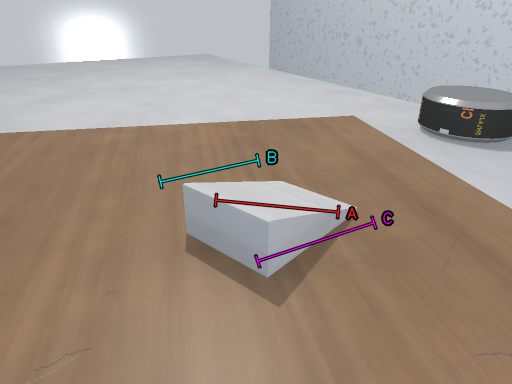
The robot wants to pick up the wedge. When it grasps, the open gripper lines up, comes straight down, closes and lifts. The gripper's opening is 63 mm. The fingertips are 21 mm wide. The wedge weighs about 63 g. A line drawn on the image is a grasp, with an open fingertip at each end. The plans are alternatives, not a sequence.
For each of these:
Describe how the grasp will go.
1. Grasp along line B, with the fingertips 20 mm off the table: The fingers miss it, and close on air.
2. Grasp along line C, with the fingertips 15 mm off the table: It slips out as the fingers close.
